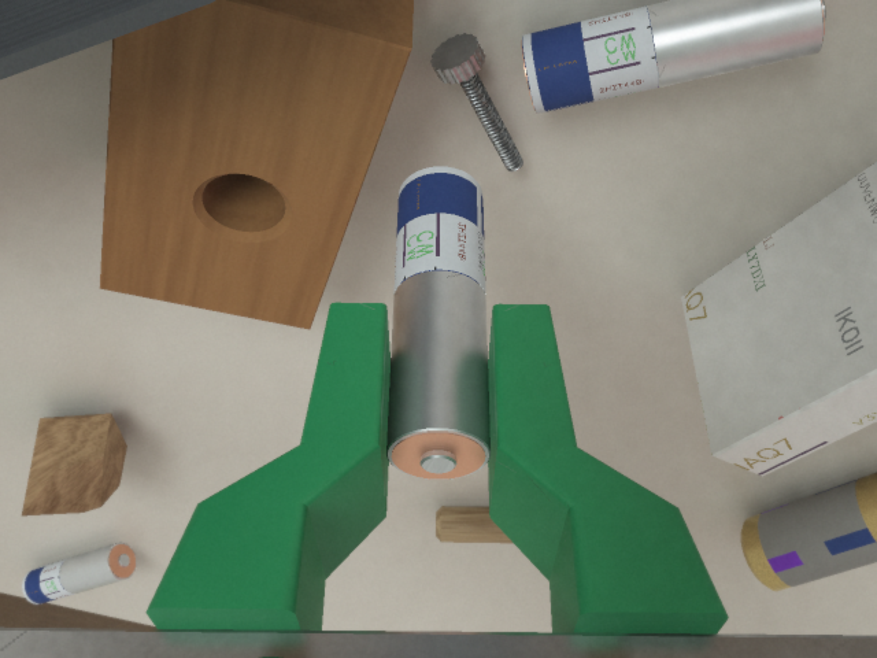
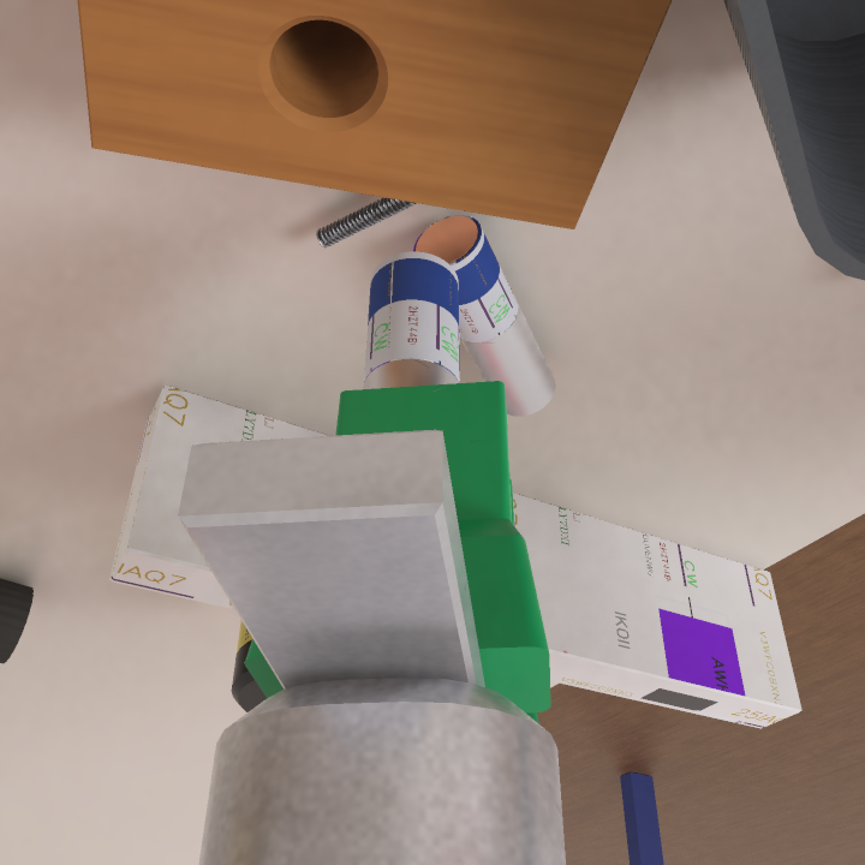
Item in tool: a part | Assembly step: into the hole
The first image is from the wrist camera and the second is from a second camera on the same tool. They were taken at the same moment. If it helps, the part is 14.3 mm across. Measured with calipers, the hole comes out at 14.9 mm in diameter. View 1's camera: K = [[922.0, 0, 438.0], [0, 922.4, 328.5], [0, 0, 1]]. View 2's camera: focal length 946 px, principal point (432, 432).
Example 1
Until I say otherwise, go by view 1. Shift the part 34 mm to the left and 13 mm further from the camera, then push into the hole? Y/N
Yes. It's already straight, so go ahead.
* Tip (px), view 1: (440, 196)
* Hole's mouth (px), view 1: (243, 209)
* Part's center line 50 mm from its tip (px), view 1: (438, 457)
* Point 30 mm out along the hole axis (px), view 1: (217, 345)
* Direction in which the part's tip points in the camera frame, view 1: [0.01, -0.80, 0.60]
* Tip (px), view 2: (414, 282)
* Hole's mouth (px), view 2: (323, 77)
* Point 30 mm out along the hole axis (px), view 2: (303, 224)
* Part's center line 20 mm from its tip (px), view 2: (412, 377)
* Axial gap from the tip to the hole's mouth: 4 mm
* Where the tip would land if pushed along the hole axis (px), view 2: (415, 264)
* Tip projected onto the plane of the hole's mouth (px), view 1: (440, 177)
